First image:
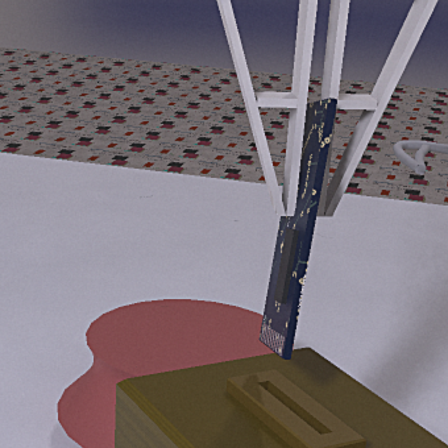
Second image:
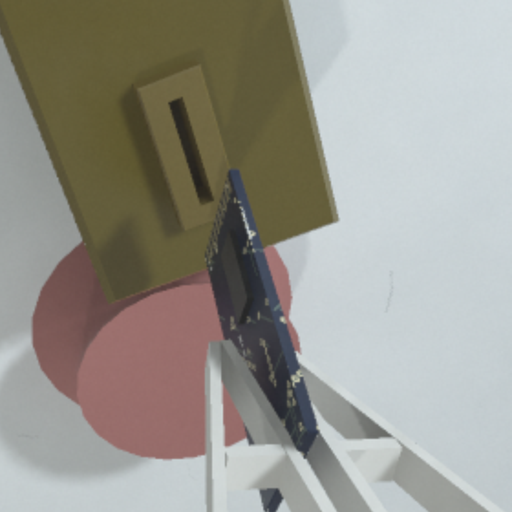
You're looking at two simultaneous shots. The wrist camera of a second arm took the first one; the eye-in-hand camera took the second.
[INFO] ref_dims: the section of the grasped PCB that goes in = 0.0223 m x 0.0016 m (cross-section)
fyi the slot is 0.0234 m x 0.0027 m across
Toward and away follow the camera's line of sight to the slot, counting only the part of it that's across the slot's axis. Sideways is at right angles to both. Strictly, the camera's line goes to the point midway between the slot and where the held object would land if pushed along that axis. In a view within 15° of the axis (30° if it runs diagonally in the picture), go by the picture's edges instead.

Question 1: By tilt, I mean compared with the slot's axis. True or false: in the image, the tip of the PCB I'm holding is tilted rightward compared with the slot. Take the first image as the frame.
False

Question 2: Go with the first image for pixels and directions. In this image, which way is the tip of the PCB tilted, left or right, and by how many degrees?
Left, 4 degrees

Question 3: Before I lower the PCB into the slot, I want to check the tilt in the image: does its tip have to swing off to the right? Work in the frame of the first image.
Yes

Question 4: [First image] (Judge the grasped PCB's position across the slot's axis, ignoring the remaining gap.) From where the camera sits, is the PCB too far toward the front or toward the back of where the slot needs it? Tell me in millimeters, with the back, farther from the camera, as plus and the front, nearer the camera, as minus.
+7 mm

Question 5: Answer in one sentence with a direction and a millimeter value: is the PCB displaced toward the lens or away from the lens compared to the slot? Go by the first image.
It is displaced 7 mm away from the lens.

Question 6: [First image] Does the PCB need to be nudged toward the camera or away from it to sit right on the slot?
Toward it

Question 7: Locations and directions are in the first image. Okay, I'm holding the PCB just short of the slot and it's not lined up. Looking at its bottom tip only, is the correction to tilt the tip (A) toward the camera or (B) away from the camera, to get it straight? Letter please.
B

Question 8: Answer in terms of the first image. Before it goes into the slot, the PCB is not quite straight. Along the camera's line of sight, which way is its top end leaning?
Away from the camera

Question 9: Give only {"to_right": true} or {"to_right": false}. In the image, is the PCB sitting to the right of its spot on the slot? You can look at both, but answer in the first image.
{"to_right": false}

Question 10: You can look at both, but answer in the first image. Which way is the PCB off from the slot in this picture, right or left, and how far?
Left, 5 mm

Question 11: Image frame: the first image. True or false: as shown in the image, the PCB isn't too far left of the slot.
False
